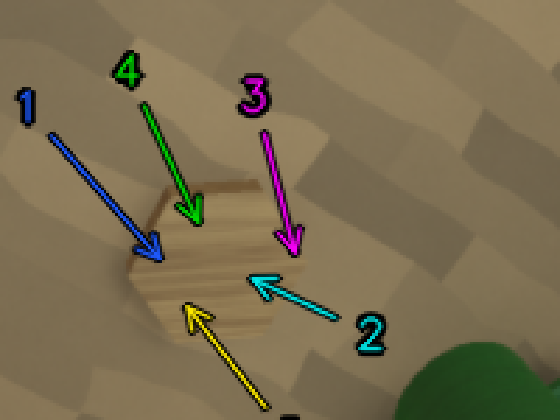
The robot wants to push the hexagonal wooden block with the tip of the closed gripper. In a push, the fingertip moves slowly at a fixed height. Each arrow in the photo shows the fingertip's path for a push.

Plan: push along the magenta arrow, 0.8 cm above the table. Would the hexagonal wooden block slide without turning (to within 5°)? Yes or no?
No
